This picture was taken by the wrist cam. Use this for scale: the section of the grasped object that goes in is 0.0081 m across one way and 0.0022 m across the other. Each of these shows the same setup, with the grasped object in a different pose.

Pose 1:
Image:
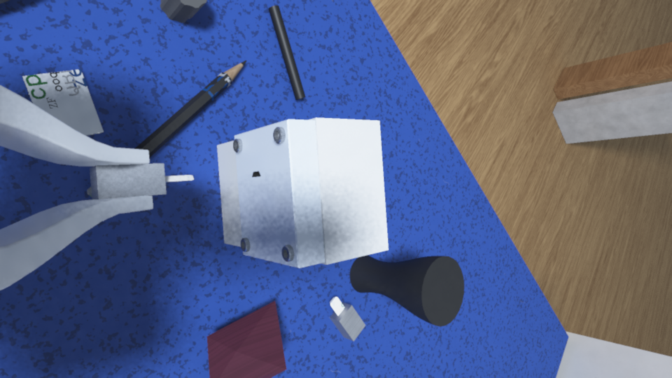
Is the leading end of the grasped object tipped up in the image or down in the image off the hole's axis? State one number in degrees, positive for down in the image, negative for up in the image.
0
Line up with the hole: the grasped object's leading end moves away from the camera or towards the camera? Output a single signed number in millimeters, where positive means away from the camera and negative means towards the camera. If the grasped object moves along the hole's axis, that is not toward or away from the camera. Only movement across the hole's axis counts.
0.0
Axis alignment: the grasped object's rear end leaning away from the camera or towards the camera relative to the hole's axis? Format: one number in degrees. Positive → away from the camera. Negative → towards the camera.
0
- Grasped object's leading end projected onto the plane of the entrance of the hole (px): (256, 174)

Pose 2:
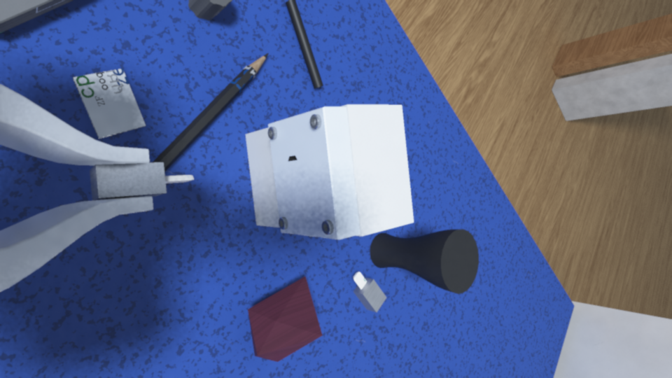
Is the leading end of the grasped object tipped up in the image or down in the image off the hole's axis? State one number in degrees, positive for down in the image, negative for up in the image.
3
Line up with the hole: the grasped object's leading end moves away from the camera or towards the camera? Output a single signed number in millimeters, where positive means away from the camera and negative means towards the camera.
5.3
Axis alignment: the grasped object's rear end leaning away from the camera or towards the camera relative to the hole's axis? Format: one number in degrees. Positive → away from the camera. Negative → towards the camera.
0
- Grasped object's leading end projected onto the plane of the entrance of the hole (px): (299, 166)

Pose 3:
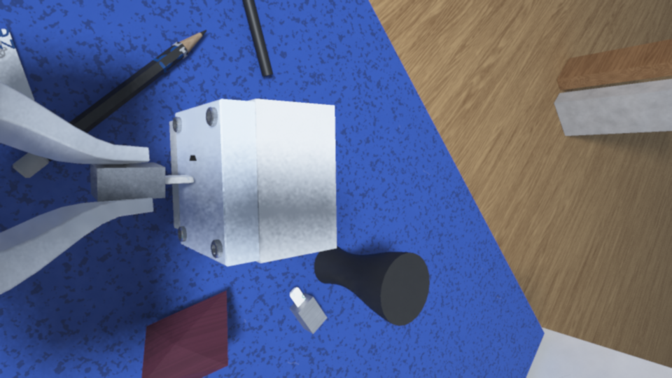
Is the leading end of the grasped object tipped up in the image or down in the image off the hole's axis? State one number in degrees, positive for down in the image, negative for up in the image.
1
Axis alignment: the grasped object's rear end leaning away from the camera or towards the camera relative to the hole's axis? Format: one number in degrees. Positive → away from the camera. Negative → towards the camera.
0
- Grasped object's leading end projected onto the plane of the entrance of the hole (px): (193, 178)

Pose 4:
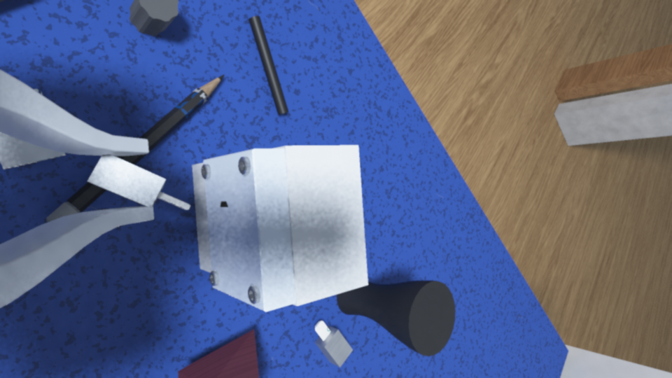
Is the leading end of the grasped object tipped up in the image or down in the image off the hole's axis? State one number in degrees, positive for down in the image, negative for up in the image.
30
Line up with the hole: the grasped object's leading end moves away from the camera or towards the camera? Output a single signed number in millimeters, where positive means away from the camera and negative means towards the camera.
1.3
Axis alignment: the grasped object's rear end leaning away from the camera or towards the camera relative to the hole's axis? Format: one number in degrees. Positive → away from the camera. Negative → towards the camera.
15
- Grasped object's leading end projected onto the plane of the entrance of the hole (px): (225, 204)

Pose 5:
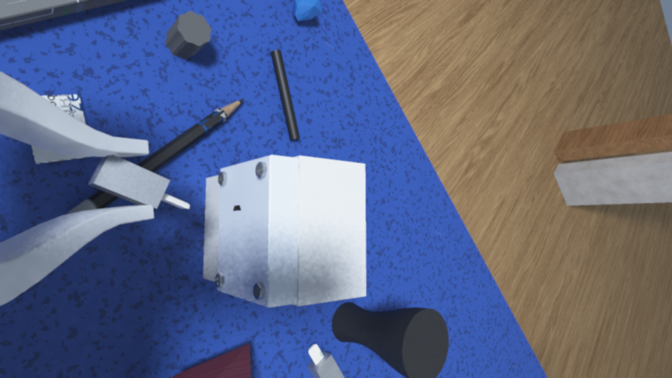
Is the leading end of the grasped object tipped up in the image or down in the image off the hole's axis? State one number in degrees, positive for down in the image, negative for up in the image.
21
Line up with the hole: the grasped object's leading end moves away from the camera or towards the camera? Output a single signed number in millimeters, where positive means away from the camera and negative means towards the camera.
4.4
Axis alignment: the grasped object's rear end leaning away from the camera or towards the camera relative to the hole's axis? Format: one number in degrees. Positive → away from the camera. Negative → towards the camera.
0
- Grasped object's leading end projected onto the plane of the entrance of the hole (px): (241, 208)
